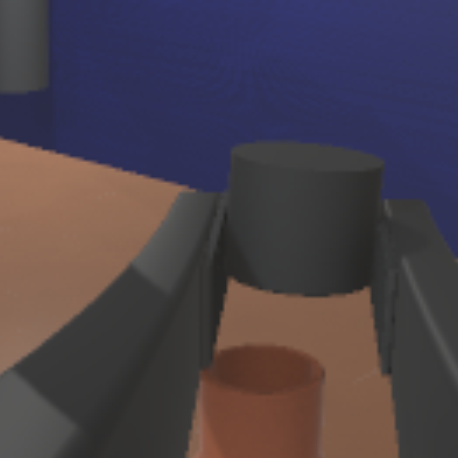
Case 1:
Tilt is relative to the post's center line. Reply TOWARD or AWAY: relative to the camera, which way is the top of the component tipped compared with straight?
AWAY

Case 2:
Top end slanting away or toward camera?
away

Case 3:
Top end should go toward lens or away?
toward

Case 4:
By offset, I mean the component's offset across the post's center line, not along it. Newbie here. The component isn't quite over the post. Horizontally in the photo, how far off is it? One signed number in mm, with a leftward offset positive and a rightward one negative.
-4.7 mm

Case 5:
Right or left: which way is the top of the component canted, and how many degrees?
Right, 3 degrees

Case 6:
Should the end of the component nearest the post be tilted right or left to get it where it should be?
right

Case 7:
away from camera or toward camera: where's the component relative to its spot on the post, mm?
away from camera, 9.9 mm

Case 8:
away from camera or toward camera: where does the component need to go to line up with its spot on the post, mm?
toward camera, 9.9 mm
